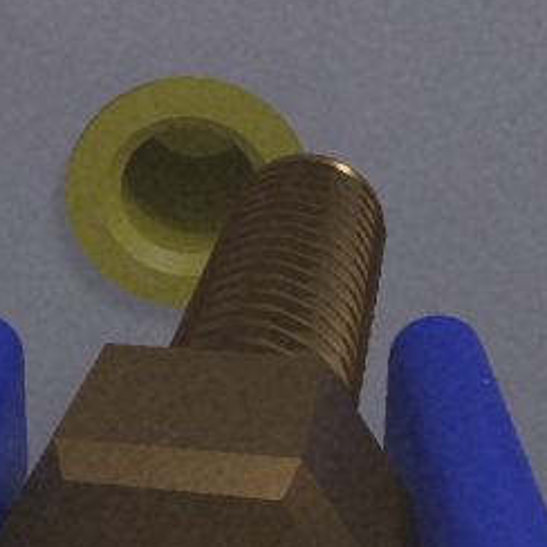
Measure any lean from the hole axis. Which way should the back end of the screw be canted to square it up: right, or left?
It should be canted right.
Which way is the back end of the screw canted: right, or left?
It's canted left.
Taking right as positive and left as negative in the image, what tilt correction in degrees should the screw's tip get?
-10.0°
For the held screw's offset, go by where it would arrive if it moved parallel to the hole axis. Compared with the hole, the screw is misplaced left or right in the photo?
Right
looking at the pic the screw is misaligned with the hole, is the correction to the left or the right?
to the left
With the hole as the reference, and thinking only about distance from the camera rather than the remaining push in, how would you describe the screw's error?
Closer to the camera than the target
